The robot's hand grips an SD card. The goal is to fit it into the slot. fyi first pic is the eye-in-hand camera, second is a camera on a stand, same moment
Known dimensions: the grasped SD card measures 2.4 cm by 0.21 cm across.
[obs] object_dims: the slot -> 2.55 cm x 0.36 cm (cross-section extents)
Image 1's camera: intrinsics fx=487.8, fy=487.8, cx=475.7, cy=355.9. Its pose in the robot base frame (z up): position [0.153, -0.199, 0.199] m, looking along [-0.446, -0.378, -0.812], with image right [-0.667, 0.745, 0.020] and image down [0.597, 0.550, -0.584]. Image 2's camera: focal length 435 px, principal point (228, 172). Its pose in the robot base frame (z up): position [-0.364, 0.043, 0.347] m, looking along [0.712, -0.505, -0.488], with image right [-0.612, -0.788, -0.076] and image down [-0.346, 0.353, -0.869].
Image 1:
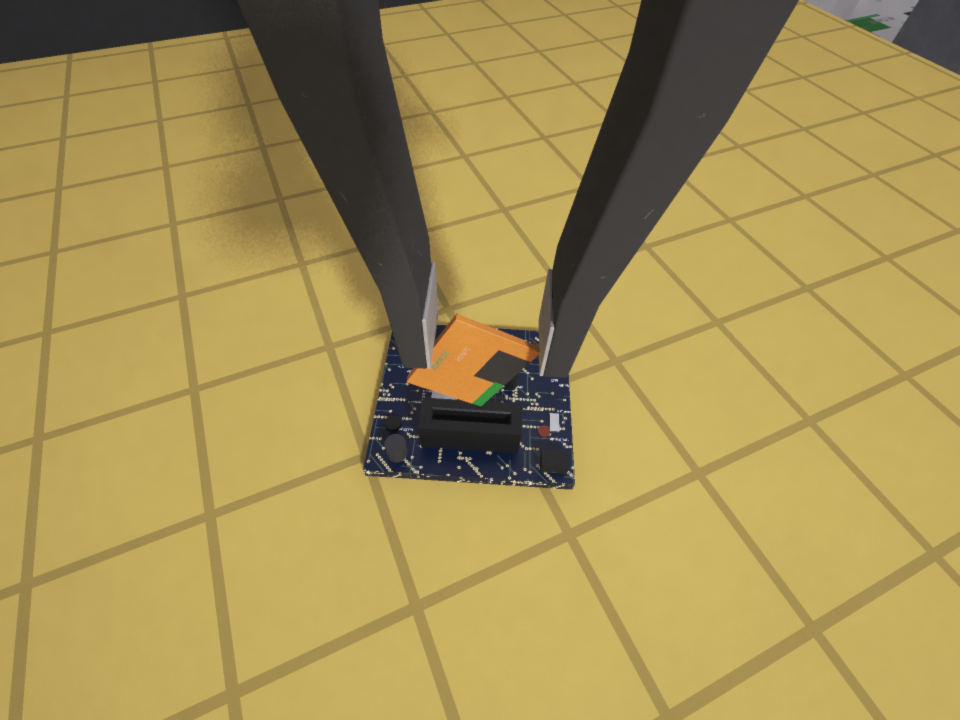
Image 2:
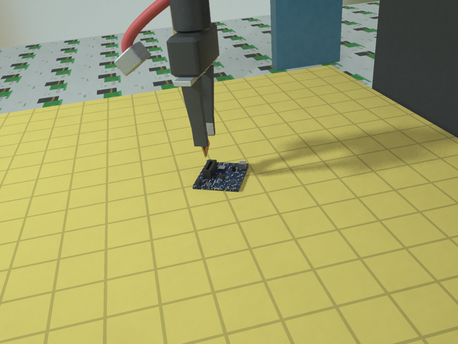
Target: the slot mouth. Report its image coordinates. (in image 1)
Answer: (471, 415)
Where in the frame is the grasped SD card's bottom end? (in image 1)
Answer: (444, 391)
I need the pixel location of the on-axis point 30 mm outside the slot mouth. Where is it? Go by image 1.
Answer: (472, 363)
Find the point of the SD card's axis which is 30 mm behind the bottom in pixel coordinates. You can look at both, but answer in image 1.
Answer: (496, 337)
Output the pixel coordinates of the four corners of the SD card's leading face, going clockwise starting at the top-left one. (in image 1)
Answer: (407, 376), (480, 400), (480, 406), (406, 382)
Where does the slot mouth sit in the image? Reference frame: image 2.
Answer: (209, 165)
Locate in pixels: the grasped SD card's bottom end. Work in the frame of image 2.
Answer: (207, 150)
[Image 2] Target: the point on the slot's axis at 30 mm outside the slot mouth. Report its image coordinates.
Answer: (207, 146)
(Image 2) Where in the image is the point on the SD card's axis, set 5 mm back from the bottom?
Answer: (206, 148)
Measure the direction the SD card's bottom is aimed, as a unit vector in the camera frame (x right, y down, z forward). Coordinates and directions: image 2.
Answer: [0.17, 0.55, 0.82]
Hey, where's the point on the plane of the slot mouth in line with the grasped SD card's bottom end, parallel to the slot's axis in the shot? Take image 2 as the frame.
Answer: (208, 162)
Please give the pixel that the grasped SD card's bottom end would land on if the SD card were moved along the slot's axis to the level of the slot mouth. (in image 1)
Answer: (446, 423)
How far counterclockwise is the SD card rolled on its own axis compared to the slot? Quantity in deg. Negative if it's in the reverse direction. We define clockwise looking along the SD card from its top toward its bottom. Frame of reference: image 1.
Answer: 0.0
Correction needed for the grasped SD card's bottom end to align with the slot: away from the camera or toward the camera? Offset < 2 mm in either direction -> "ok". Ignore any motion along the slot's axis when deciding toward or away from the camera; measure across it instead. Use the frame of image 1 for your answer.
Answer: Away
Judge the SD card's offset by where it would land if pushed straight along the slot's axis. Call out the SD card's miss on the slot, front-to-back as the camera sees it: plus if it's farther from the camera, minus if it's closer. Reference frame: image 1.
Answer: -2.5 mm
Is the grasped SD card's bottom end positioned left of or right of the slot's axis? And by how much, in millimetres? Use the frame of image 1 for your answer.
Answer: Left, 8.0 mm
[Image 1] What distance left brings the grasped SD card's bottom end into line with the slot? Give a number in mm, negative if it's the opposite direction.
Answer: -8.0
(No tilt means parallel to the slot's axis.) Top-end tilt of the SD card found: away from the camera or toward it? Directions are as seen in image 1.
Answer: The top end is tilted 2.2° toward the camera.
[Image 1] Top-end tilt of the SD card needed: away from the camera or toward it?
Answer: The top end needs tilting 2.2° away from the camera.
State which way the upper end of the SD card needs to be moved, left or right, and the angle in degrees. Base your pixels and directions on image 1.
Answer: Left, 26.9 degrees
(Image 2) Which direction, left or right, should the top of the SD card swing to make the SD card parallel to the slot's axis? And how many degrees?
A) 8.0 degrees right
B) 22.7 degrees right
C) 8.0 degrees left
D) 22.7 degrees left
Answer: A
